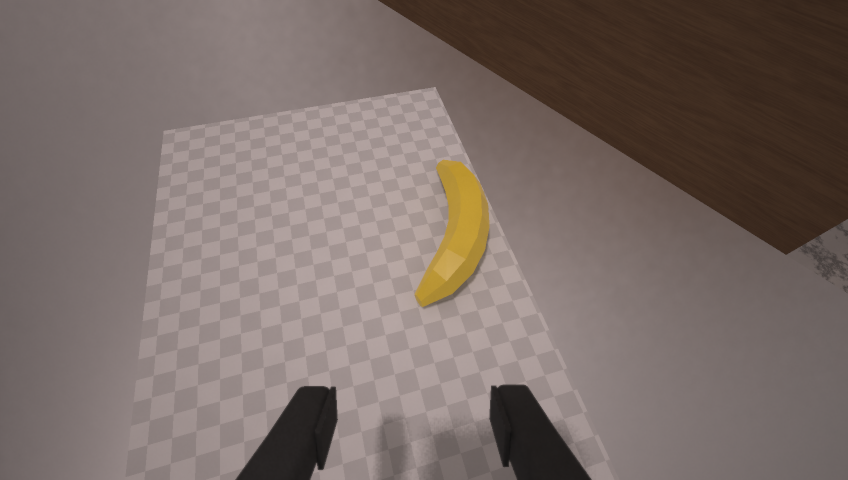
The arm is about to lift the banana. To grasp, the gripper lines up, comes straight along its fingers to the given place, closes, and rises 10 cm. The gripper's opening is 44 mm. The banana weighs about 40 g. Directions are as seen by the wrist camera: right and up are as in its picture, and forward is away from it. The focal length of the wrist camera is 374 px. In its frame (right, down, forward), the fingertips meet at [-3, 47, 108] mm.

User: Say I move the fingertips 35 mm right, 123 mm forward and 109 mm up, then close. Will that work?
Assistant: No.

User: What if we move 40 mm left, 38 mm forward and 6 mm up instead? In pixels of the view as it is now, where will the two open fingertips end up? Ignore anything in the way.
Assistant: [257, 345] and [371, 345]

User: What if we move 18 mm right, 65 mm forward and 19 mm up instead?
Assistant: [409, 300] and [504, 299]

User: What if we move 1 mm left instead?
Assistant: [334, 403] and [487, 401]
